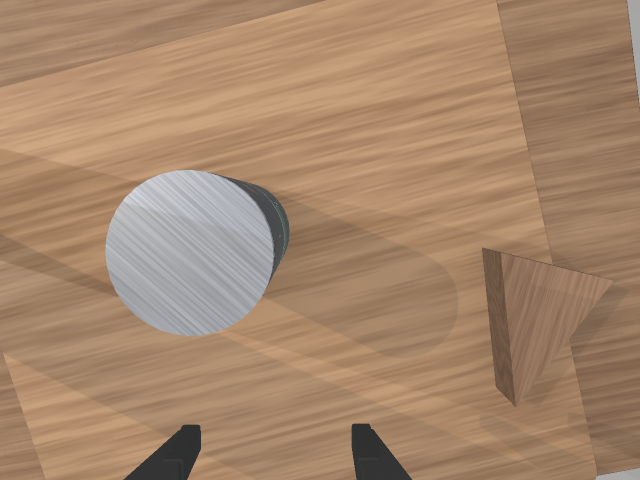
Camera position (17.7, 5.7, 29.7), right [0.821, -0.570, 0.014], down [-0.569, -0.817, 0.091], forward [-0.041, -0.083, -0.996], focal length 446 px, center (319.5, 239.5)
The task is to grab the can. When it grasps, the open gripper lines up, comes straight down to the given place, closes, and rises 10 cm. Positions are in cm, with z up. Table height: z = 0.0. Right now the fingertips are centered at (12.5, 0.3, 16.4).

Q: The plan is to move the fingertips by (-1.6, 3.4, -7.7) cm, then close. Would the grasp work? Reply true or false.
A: false

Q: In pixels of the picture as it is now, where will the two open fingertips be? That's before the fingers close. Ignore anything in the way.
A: (171, 315) and (269, 314)

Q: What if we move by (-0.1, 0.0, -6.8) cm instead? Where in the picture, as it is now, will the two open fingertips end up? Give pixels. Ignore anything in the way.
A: (235, 360) and (336, 359)

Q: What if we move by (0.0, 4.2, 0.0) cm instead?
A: (119, 328) and (273, 328)

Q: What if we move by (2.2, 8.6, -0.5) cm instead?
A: (97, 168) and (251, 169)

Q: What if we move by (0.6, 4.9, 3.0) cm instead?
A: (64, 330) and (265, 329)

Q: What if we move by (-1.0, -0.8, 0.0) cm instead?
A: (191, 474) and (341, 473)
